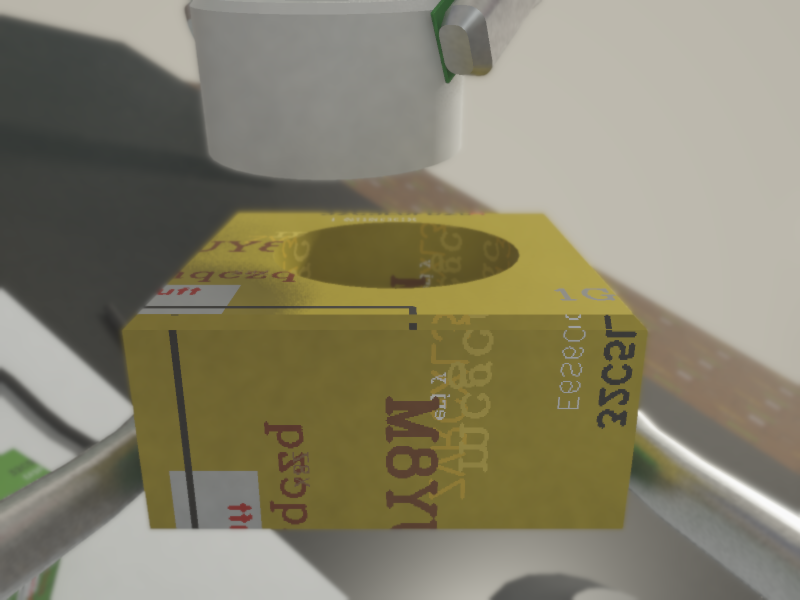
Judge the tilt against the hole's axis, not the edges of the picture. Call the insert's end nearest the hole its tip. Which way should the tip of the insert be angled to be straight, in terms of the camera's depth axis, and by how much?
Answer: Toward the camera, 7°
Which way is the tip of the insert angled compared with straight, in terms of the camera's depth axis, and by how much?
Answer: Away from the camera, 7°
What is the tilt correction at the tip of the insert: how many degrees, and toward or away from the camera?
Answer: 7° toward the camera
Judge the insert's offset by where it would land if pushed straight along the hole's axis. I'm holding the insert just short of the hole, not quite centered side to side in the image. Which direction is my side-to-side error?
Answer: Leftward.
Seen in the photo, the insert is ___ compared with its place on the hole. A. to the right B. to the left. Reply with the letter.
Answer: B
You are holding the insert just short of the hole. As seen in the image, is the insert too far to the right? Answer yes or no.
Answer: No
